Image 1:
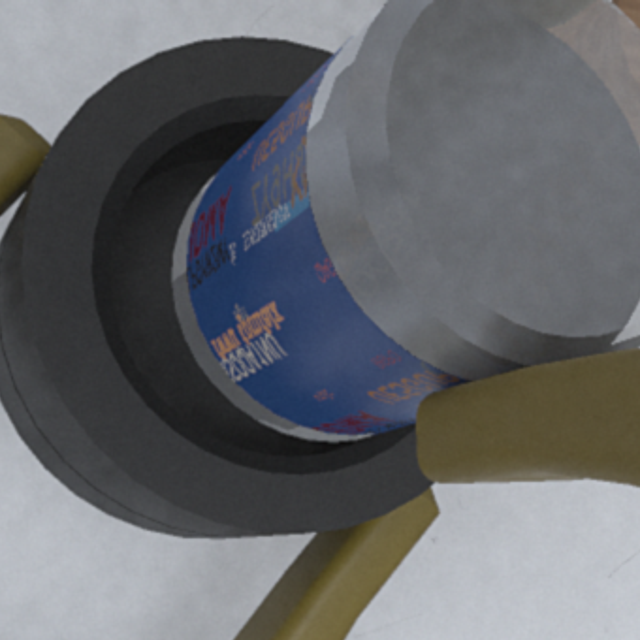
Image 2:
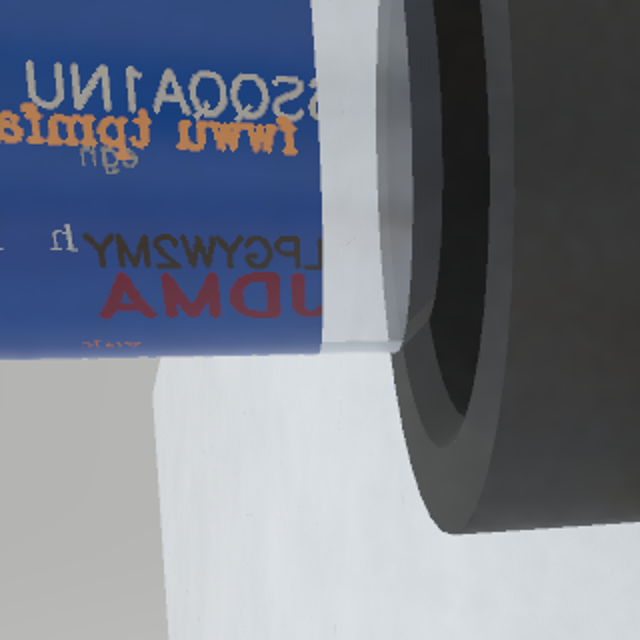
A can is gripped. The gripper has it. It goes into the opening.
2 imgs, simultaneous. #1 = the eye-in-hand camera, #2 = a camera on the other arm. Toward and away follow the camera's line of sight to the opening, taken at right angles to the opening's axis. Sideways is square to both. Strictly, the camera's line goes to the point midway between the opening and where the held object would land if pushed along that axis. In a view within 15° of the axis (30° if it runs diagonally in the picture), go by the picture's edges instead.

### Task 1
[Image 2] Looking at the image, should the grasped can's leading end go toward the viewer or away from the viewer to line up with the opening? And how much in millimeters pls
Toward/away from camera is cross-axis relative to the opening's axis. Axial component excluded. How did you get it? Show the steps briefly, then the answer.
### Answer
Image 2: leading end at [414, 130], opening at [428, 165]
Image 1: leading end at [318, 296], opening at [294, 283]
Let g be the gap along the axis, d the offset away from image 2's camera, and s the offset downward in image 2
s ≈ -2.3 mm
In image 2 it looks 0.9 mm out along the axis: 0.99 g + 0.17 d = 0.9
In image 1 it looks 1.4 mm out along the axis: 0.38 g + 0.93 d - 0.02 s = 1.4
Solving: g = 0.7 mm, d = 1.2 mm
Answer: 1.2 mm toward
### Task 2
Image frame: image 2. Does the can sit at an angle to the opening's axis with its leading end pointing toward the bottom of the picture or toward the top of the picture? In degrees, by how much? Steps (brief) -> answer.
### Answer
Leading end at [414, 130]
20 mm back along its center line: [83, 113]
If it were straight, that would be at [81, 108]
The difference has a component of 5.3 px toward the bottom of the picture
At about 16.55 px/mm, that's 5.3 / 16.55 = 0.3 mm
Its tail end leans asin(0.3 / 20) = 1° that way, so its leading end points toward the top of the picture
Answer: 1° up
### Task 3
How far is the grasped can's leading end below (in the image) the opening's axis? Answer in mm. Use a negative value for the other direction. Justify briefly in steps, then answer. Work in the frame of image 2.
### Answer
Leading end at [414, 130], opening at [428, 165]
Gap along the axis ≈ 0.7 mm
Pushed straight in, it lands at [425, 131]
Its miss has a component of 34.0 px toward the top of the picture
Scale that way ≈ 14.8 px/mm
Offset = 34.0 / 14.8 = 2.3 mm
Answer: -2.3
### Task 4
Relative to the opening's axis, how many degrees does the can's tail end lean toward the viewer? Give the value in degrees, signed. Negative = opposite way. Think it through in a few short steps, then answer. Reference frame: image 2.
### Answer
If it were straight, the can would be seen about 81° from end-on
It's seen about 83° from end-on
Its tail end leans 83 - 81 = 2° away from the viewer, so its leading end points toward the viewer
Answer: -2
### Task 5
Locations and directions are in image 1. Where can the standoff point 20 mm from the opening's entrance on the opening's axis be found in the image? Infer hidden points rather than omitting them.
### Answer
[368, 240]
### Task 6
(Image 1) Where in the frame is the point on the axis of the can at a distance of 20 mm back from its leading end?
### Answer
[399, 247]
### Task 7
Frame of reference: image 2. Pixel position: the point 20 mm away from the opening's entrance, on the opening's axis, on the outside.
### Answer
[96, 147]
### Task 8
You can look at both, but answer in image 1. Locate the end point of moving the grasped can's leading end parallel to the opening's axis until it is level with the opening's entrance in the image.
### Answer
[316, 297]
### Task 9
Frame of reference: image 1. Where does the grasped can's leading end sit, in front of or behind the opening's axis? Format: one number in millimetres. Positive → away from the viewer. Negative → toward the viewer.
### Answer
1.2
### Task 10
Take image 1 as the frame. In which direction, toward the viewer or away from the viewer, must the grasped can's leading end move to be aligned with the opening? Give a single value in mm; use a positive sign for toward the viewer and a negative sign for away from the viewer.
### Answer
1.2
